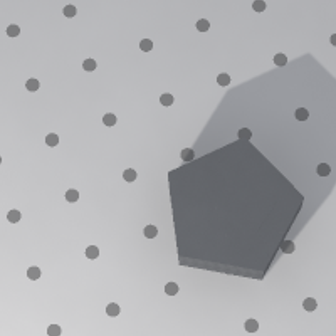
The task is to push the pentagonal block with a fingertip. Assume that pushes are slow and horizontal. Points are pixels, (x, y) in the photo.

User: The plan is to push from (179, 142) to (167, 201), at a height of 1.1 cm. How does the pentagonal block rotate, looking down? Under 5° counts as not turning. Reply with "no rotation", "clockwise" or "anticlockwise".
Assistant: anticlockwise
